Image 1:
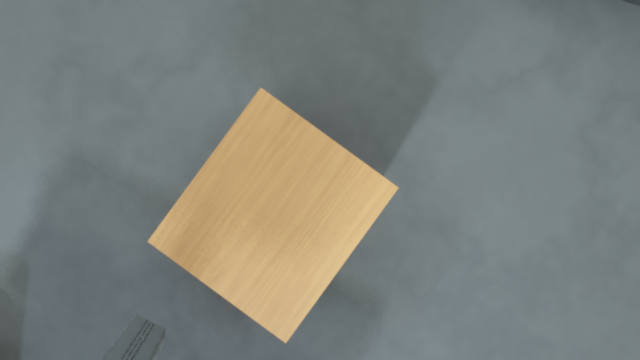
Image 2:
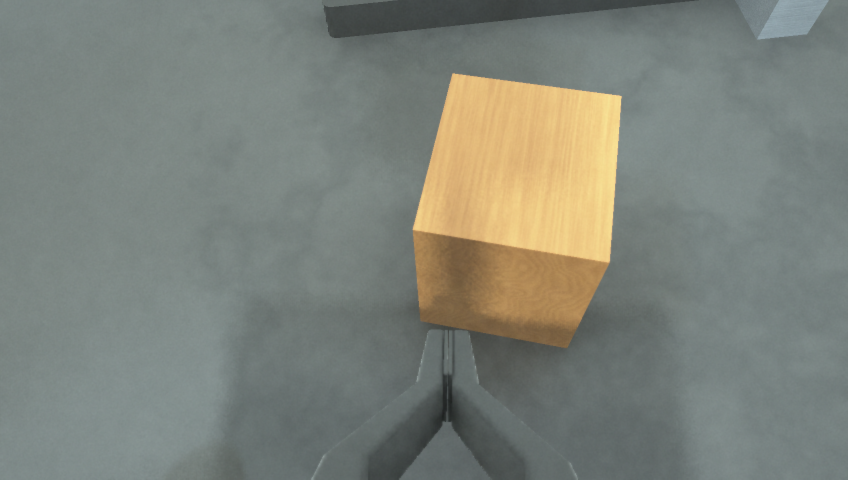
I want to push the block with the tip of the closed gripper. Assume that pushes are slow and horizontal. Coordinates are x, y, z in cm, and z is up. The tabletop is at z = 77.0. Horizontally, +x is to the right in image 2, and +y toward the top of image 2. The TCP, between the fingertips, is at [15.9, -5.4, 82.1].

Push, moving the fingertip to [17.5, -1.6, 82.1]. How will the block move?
It slides along with almost no turn.

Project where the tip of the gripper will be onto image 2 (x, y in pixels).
[497, 233]

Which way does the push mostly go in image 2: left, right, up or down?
up

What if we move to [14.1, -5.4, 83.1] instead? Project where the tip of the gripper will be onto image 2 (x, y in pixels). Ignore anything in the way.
[378, 340]

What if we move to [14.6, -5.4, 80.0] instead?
[405, 375]

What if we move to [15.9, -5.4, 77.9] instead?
[447, 394]
